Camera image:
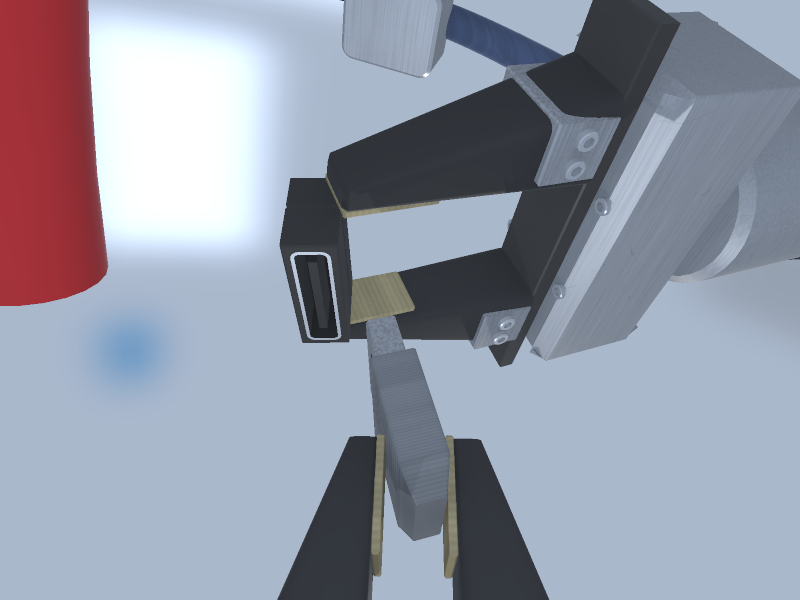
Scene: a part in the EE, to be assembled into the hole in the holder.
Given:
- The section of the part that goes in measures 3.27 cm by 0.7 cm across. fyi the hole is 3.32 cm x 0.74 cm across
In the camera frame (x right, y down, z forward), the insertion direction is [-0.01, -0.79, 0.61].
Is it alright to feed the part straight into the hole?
Not yet. Swing the part's tail end 14 degrees left and 2 degrees farther from the camera, pivoting on its leading end. Shift the part 17 mm left and 9 mm closer to the camera. Then push it straight in.
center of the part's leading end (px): (381, 356)
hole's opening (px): (318, 300)
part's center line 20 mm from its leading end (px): (402, 426)
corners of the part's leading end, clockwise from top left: (365, 320), (395, 313), (395, 385), (370, 391)
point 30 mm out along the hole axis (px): (307, 410)
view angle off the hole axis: 52 degrees
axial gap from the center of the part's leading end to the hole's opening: 10 mm
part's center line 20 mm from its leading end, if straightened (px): (381, 429)
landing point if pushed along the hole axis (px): (382, 325)
